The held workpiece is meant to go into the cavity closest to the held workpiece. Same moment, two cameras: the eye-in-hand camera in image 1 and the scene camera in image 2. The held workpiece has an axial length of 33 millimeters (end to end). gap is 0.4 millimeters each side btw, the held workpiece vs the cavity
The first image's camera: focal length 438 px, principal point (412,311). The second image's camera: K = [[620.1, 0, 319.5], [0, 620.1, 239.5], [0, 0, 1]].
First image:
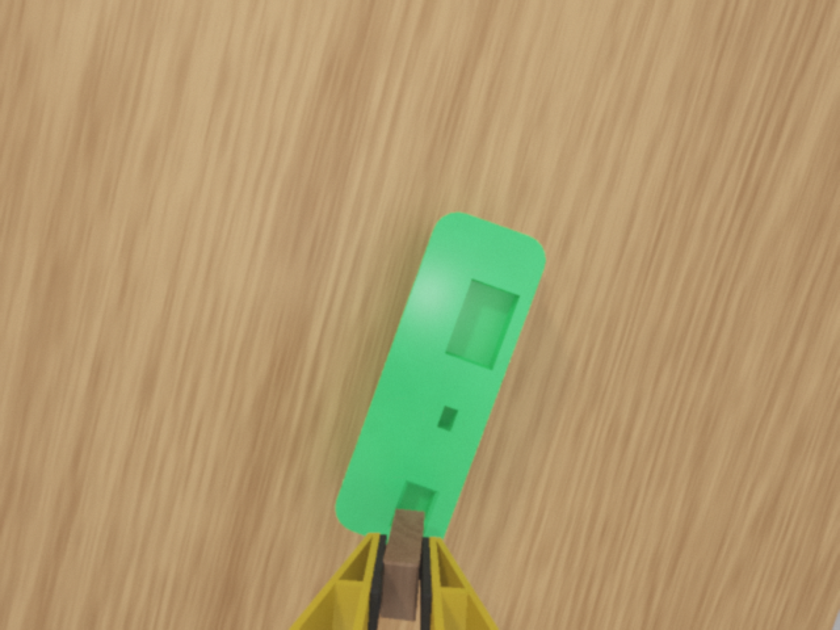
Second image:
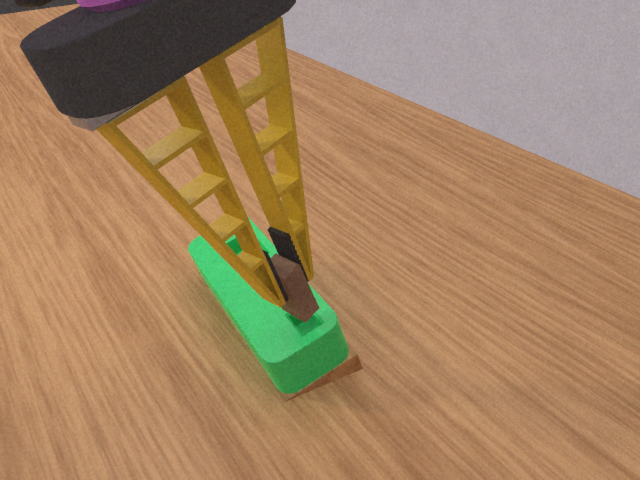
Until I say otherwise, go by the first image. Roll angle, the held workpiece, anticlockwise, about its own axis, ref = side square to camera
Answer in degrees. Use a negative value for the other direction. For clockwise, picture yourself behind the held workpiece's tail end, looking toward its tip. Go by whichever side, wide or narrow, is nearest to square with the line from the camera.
6
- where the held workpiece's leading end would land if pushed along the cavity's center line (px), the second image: (306,322)
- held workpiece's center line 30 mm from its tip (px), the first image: (400,585)
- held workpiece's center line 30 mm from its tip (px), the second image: (281,269)
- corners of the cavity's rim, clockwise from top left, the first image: (407,484), (435,494), (419,536), (392,526)
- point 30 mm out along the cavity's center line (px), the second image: (287,278)
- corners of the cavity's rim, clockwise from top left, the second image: (287,314), (305,303), (321,322), (303,334)
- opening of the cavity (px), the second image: (304,318)
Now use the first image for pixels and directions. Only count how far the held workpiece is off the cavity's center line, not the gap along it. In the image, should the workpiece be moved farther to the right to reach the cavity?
Yes
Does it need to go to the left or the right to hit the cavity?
right
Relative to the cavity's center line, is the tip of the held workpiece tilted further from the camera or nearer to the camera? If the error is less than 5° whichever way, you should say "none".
none
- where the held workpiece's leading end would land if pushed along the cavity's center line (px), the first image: (410,518)
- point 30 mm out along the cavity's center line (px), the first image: (410,556)
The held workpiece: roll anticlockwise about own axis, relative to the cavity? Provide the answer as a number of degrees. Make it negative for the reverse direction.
16
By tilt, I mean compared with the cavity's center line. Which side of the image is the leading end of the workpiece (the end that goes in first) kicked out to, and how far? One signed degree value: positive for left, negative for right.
-3°
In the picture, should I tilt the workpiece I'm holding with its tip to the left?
Yes
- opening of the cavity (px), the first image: (413,510)
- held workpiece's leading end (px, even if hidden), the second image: (301,309)
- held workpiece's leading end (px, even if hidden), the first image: (408,532)
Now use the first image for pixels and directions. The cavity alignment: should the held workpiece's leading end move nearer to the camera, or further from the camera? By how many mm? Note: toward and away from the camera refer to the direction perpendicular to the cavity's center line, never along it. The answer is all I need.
nearer, 3.3 mm
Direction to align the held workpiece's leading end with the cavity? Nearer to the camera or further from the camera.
nearer
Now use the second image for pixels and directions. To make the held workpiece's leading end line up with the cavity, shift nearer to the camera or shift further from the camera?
further
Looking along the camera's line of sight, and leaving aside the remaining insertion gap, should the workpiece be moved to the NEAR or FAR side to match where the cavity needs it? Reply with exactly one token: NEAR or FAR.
FAR
